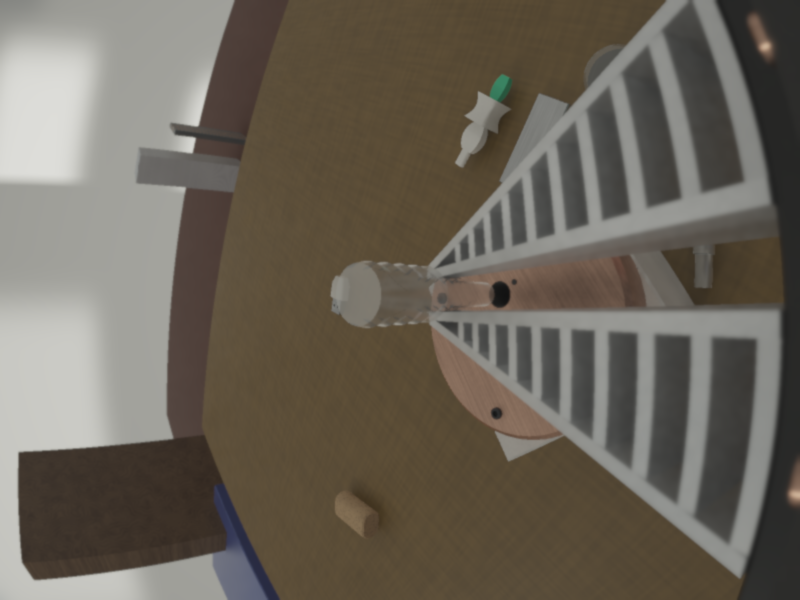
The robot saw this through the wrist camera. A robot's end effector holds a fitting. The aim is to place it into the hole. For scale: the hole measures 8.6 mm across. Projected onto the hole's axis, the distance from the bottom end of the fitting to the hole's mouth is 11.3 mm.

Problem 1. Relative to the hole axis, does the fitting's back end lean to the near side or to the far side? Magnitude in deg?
11 degrees to the near side

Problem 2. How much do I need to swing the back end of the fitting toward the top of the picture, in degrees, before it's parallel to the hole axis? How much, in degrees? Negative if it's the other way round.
0

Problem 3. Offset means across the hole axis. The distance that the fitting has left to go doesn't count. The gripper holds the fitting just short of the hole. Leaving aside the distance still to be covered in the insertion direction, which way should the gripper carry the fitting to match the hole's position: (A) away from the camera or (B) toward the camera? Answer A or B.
A

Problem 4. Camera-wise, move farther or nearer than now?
Farther

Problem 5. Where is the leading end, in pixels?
(484, 294)

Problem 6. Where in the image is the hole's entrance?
(499, 294)

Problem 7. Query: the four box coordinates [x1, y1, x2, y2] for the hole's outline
[489, 281, 509, 307]

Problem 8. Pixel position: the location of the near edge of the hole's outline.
(510, 294)

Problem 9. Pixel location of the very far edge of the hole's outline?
(489, 294)

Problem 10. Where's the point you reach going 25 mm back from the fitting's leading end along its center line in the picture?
(441, 294)
